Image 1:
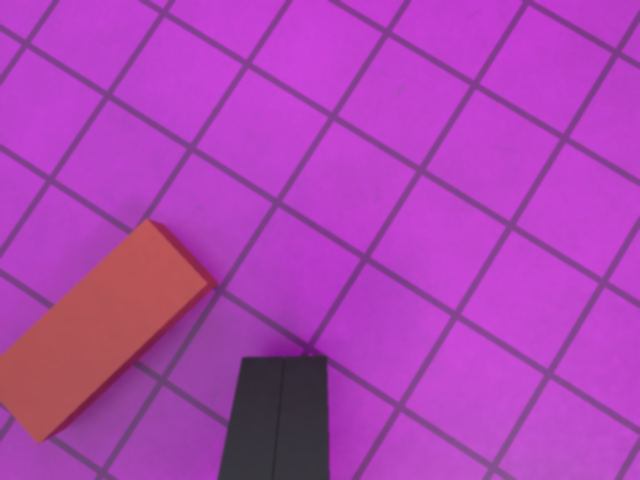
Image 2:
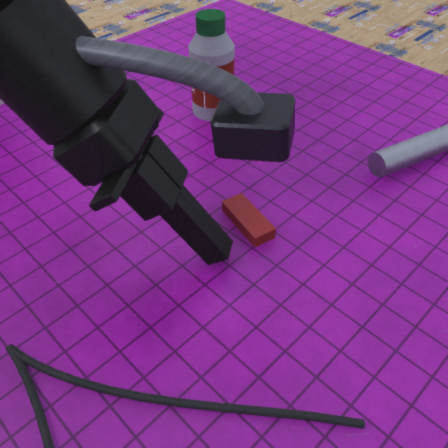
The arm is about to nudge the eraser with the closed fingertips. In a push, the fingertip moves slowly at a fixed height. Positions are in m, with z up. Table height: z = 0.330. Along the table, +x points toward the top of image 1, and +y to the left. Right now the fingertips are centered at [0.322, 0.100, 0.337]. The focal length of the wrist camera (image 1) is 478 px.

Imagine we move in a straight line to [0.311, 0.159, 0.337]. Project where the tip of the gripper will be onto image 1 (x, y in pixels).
[25, 431]

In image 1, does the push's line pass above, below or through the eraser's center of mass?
Below it

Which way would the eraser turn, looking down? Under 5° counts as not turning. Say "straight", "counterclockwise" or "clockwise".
clockwise
